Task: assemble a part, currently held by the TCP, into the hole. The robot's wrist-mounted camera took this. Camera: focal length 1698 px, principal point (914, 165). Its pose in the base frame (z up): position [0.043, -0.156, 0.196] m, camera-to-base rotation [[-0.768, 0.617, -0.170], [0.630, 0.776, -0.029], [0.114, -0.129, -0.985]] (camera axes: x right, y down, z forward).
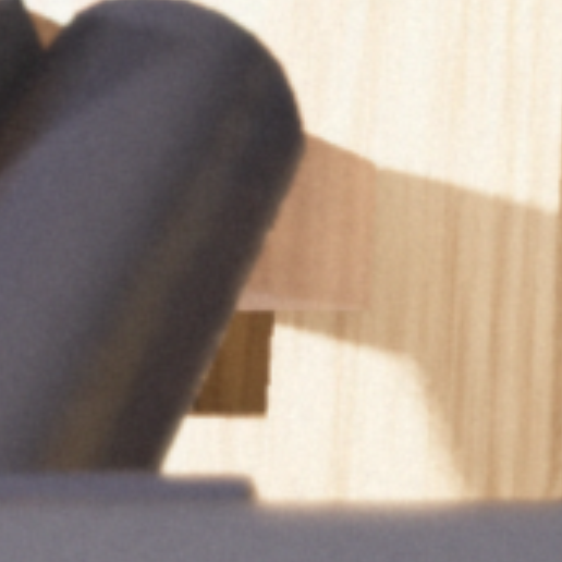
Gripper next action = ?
Tilt the part's rear end 6 degrees closer to the camera, pivoting on its tip. Move the part 10.7 mm down in the image and 7.8 mm farther from the camera. Then guide it straight in.

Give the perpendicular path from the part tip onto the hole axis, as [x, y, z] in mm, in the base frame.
[13.2, 0.5, 0.0]

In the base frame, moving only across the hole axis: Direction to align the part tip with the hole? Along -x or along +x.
+x

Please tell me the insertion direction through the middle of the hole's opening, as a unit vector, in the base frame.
[0.00, 0.00, -1.00]

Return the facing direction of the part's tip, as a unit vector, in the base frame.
[-0.08, 0.08, -0.99]
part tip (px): (299, 235)
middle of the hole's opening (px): (185, 331)
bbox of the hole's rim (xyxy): [88, 244, 279, 419]
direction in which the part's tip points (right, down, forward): [0.00, 0.14, 0.99]

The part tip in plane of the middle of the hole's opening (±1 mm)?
yes
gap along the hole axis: 1.0 mm
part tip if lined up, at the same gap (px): (181, 331)
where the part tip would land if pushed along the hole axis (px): (301, 236)
